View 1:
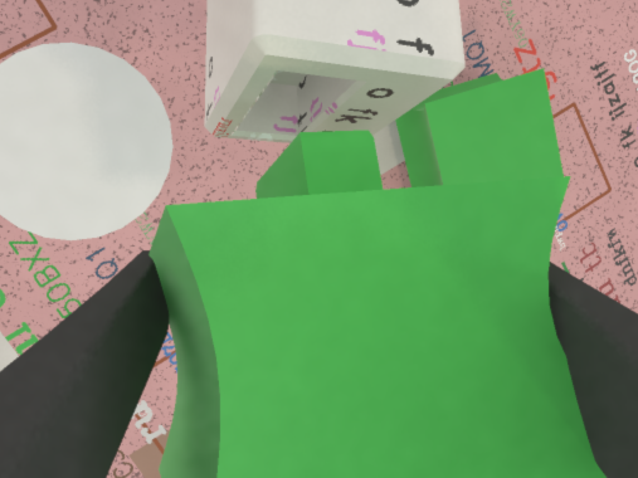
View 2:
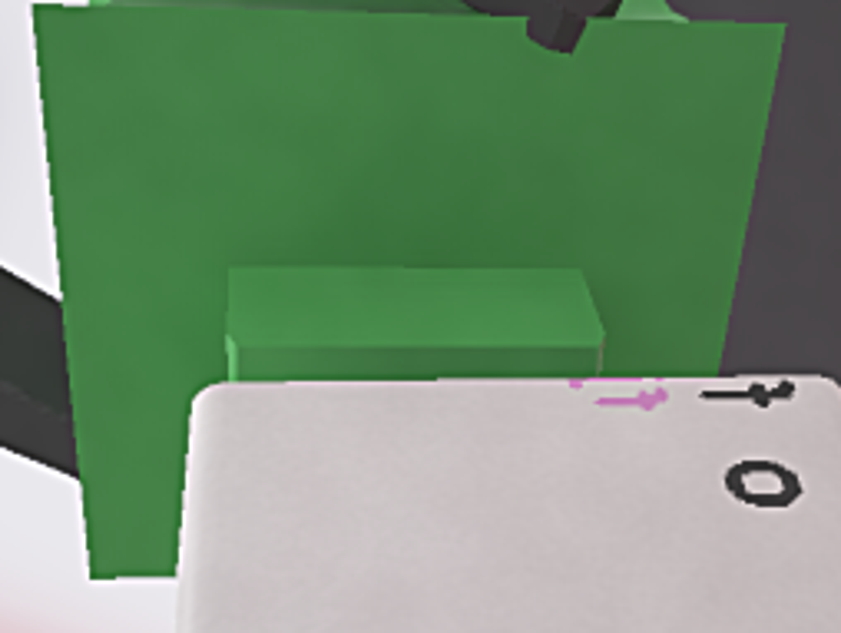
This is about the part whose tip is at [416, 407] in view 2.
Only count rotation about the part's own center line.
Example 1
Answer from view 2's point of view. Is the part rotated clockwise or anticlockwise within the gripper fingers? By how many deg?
anticlockwise, 17 degrees
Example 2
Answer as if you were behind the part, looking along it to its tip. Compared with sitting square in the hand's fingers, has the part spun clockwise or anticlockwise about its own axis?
clockwise
